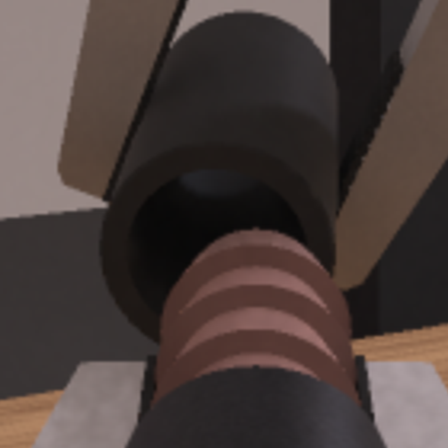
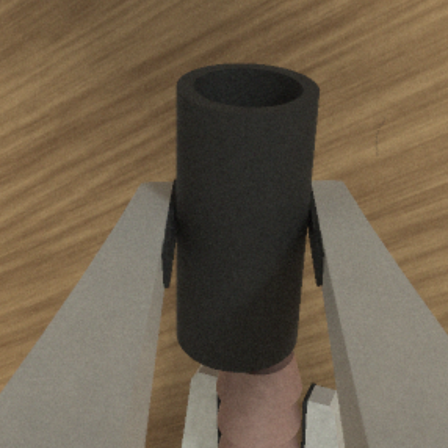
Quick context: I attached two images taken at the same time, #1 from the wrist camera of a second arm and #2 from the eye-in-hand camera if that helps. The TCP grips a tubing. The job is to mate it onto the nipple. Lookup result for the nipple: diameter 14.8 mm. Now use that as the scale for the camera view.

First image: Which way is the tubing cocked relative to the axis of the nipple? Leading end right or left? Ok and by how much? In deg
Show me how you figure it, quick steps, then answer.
Leading end at (217, 256)
30 mm back along its center line: (238, 141)
If it were straight, that would be at (223, 139)
The difference has a component of 15.0 px right
At about 10.03 px/mm, that's 15.0 / 10.03 = 1.5 mm
Its rear end leans asin(1.5 / 30) = 3° that way, so its leading end points left
=> 3° left
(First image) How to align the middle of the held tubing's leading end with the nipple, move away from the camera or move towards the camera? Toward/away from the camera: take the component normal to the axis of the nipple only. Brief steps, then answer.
The first image: leading end at (217, 256), nipple at (256, 295)
The second image: leading end at (237, 333), nipple at (259, 352)
Let g be the gap along the axis, d the offset away from the first image's camera, and s the offset to the right in the first image
s ≈ -3.3 mm
In the first image it looks 3.3 mm out along the axis: 0.41 g - 0.91 d - 0.03 s = 3.3
In the second image it looks 3.0 mm out along the axis: 0.78 g + 0.59 d - 0.2 s = 3.0
Solving: g = 4.2 mm, d = -1.6 mm
=> away
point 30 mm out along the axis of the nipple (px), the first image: (256, 170)
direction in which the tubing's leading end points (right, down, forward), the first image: [-0.05, 0.45, -0.89]
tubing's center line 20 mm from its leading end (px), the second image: (241, 228)
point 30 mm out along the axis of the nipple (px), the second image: (259, 192)
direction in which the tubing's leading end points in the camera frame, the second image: [-0.04, 0.88, 0.48]
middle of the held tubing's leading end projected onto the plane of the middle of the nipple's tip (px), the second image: (237, 353)
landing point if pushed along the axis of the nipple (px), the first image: (216, 276)
